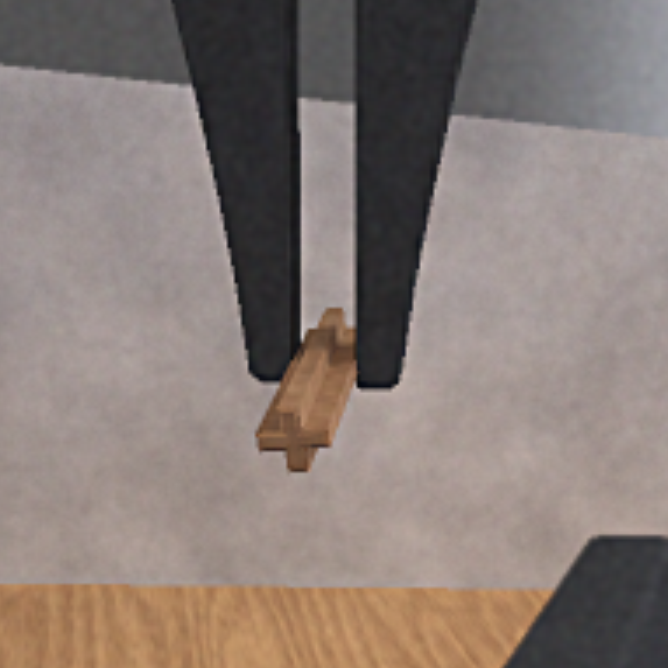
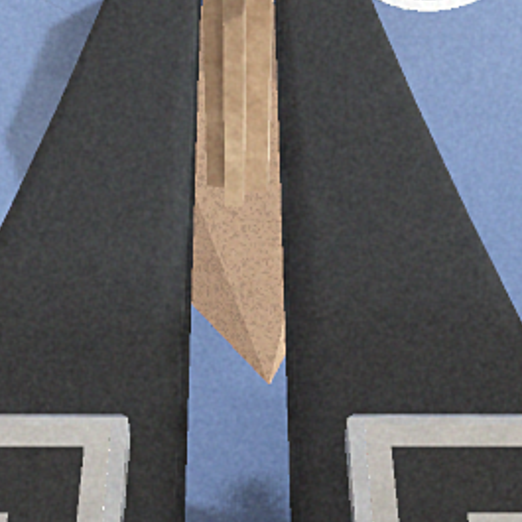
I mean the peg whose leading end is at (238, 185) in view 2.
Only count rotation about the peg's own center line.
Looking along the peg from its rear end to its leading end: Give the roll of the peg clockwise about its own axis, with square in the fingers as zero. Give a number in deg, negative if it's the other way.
8
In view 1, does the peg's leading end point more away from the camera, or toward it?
Toward
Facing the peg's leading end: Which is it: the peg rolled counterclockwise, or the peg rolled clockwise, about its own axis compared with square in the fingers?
Counterclockwise
